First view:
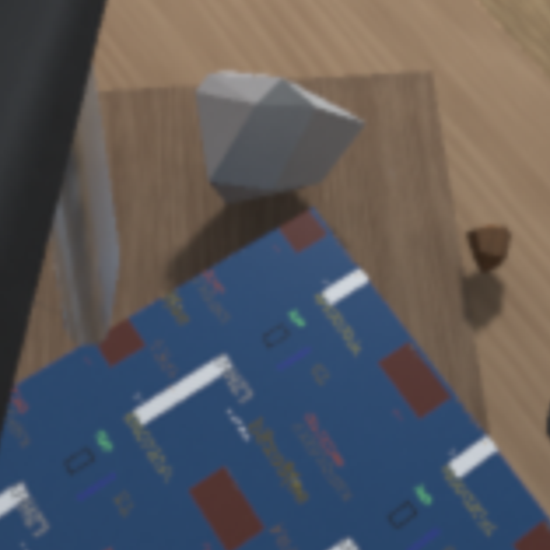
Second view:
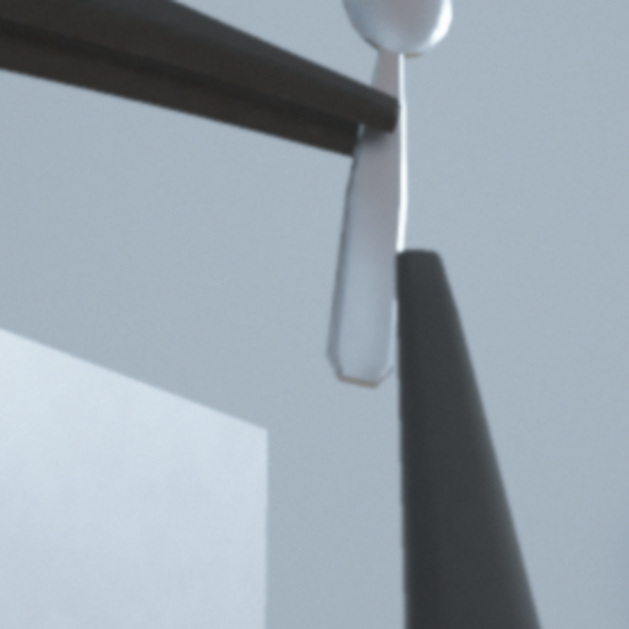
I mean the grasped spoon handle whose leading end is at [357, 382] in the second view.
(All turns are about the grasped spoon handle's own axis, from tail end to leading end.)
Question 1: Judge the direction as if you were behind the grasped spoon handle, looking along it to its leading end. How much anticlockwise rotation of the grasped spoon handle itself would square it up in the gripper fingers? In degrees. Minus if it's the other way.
-4
